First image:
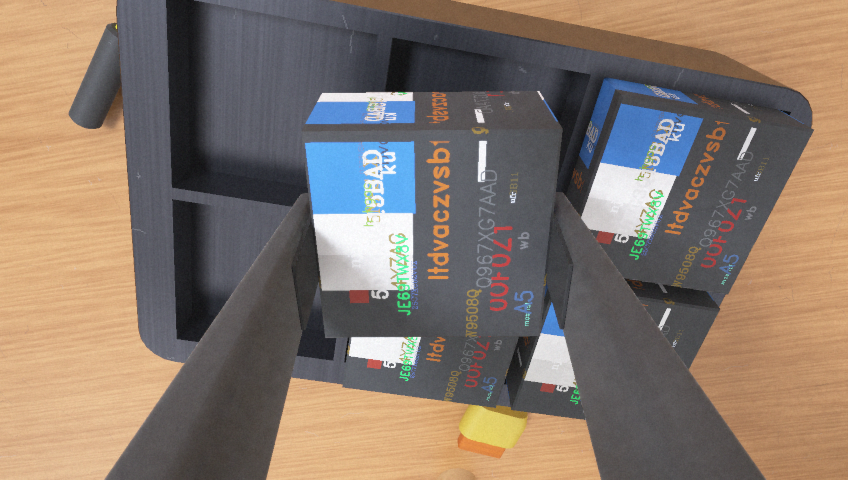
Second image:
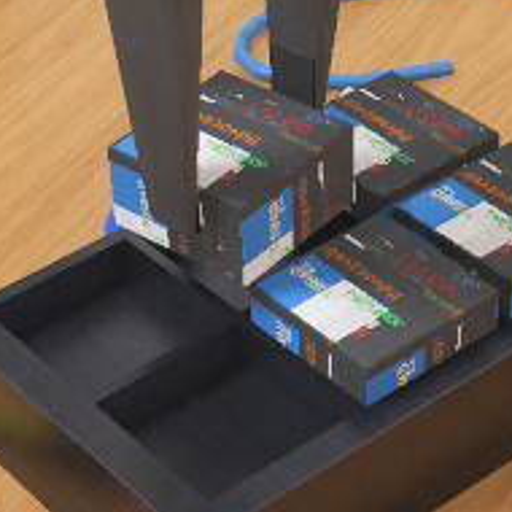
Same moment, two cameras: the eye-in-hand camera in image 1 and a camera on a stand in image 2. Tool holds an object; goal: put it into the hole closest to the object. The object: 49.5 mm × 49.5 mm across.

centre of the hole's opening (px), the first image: (471, 151)
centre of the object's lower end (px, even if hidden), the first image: (430, 189)
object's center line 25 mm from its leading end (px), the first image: (432, 238)
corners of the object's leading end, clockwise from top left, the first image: (325, 95), (535, 92), (520, 270), (342, 272)
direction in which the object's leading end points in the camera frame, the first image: [0.00, -0.49, 0.87]
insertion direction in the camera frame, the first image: [0.00, -0.49, 0.87]
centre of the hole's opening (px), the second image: (252, 236)
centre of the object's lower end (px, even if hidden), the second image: (235, 213)
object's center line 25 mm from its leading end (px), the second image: (230, 142)
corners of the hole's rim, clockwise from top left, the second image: (134, 233), (263, 167), (371, 239), (239, 312)
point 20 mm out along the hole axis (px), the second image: (249, 182)
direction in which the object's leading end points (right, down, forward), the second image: [0.05, 0.74, 0.67]
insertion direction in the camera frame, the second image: [0.05, 0.74, 0.67]
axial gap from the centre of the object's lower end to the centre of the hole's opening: 16.7 mm
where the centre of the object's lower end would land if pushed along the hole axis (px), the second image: (238, 258)
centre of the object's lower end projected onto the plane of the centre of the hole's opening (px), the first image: (430, 164)

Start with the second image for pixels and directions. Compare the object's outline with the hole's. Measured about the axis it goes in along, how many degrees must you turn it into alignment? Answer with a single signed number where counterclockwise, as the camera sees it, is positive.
-10.8 degrees

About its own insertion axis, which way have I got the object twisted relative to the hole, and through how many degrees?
Counterclockwise, through 10.8 degrees.

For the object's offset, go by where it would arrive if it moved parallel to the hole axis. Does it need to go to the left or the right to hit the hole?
right

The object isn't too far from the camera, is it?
No, it isn't.

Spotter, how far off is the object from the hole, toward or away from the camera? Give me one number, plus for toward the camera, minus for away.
+10.8 mm

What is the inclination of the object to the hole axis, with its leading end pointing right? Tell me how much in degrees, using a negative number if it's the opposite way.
0.0
